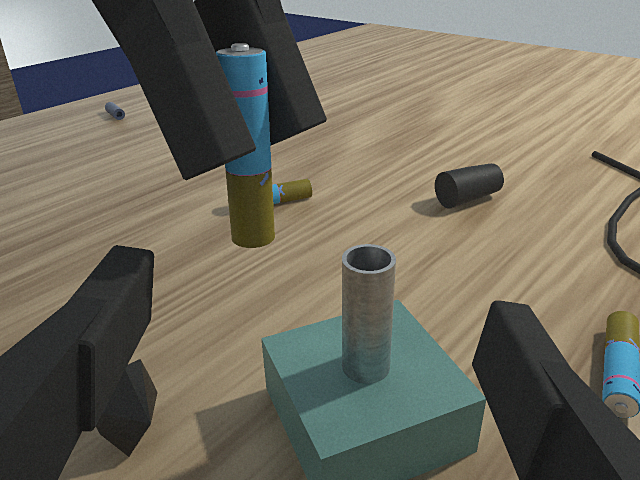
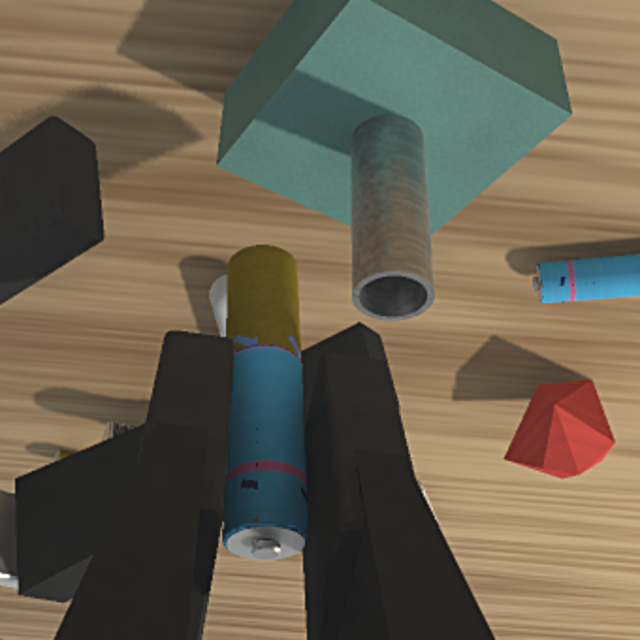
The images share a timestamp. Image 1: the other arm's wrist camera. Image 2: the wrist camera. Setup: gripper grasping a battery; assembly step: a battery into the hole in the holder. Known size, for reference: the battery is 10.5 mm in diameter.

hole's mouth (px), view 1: [368, 258]
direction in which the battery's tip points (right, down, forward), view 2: [-0.01, -0.77, 0.63]
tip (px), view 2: [262, 266]
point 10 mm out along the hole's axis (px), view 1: [369, 225]
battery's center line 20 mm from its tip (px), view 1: [248, 160]
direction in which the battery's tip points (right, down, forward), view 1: [0.01, 0.89, 0.46]
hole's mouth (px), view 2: [393, 296]
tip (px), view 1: [253, 239]
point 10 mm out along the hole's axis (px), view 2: [394, 345]
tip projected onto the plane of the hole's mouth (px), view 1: [256, 273]
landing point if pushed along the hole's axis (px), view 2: [265, 215]

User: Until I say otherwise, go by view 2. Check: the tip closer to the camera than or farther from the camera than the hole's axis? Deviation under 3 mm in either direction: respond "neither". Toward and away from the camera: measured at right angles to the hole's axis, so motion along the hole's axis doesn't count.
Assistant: closer

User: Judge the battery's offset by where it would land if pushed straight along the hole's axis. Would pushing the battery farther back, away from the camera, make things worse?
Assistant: No
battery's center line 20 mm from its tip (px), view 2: [263, 377]

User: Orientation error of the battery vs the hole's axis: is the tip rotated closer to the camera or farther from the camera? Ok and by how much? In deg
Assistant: 1° farther

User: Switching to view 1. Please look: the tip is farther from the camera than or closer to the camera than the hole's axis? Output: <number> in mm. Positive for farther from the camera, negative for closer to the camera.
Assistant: -5.0

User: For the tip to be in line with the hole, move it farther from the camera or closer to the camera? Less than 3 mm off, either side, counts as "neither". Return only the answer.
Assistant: farther
